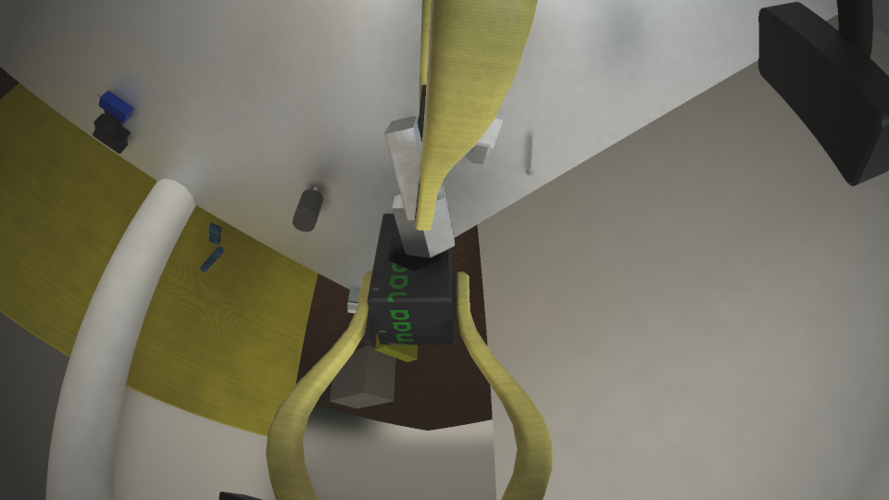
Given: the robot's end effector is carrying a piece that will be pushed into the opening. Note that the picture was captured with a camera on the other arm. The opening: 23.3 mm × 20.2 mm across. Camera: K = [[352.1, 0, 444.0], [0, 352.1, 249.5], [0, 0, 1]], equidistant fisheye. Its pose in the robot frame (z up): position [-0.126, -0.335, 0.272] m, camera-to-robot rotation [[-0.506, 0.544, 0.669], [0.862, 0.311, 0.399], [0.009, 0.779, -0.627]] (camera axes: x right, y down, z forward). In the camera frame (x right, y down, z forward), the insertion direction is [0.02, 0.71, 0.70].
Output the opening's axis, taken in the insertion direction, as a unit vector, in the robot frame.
[0.85, 0.52, 0.12]
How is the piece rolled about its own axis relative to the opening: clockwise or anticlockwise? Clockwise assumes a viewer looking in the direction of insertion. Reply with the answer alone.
Anticlockwise
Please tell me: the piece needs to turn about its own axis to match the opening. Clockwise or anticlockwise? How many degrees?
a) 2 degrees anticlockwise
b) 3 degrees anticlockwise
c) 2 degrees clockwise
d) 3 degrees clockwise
d
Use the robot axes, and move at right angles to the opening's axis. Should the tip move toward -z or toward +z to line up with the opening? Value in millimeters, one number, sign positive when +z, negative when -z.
0
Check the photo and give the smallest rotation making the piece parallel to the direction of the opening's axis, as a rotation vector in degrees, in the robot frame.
[-6, 12, -10]
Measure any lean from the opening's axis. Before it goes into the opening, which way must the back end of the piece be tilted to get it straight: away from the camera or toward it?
The back end must be tilted 14° toward the camera.
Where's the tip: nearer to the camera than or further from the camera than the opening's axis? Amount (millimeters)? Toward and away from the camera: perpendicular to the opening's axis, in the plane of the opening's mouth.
1 mm nearer
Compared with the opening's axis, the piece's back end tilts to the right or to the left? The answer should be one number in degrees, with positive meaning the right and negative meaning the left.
-8
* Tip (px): (430, 243)
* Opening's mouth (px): (415, 248)
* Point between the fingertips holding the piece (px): (422, 184)
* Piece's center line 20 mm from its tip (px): (418, 196)
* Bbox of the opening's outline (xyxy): [388, 230, 441, 269]
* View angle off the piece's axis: 61 degrees
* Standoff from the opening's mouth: 3 mm
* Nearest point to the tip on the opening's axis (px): (414, 243)
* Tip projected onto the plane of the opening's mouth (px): (430, 248)
